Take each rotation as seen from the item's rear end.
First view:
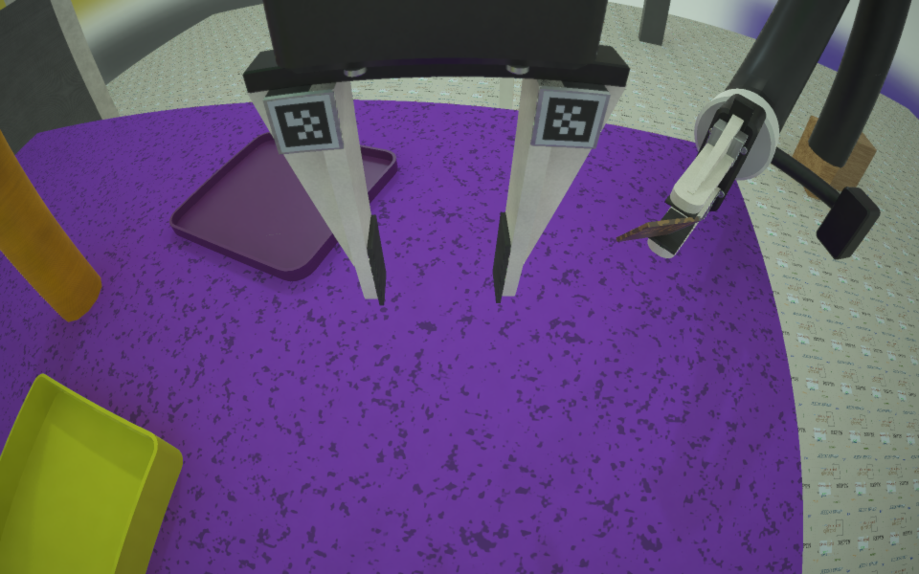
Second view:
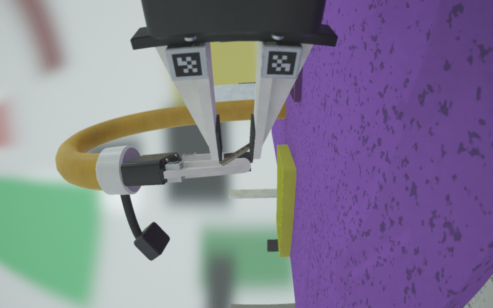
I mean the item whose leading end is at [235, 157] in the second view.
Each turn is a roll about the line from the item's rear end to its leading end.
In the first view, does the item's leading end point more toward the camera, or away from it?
Toward
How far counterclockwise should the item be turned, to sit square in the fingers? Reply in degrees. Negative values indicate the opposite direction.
-31
